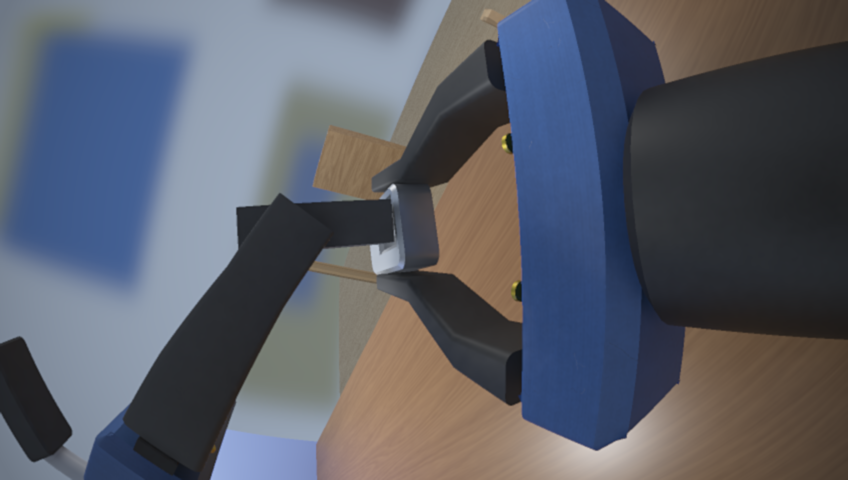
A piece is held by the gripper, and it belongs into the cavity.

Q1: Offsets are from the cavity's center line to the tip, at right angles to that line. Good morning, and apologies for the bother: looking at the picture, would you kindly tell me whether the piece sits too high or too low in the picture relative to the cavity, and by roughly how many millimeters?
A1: Too high, by 1 mm
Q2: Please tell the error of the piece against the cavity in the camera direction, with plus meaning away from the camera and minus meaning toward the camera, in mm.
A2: -7 mm
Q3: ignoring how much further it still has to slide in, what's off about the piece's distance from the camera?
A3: it's too close
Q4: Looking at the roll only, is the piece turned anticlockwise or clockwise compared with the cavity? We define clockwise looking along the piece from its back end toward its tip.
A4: clockwise
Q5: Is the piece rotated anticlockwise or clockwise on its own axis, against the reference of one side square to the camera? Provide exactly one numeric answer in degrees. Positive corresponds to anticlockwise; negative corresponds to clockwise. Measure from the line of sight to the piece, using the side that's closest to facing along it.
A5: 5
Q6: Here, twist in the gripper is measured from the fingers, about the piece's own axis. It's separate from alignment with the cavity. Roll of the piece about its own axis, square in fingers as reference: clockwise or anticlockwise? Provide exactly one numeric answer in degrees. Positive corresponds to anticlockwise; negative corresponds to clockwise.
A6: 0
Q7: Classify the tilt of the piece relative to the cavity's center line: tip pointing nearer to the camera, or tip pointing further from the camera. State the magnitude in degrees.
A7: 2° further
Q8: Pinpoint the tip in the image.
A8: (384, 223)
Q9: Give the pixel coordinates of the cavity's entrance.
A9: (384, 226)
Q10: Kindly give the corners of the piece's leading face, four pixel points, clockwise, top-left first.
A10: (375, 207), (391, 198), (395, 242), (378, 244)
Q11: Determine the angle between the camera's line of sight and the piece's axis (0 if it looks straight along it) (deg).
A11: 73
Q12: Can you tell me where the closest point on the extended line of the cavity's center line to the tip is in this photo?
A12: (380, 227)
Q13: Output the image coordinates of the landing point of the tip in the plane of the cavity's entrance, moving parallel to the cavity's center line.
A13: (388, 223)
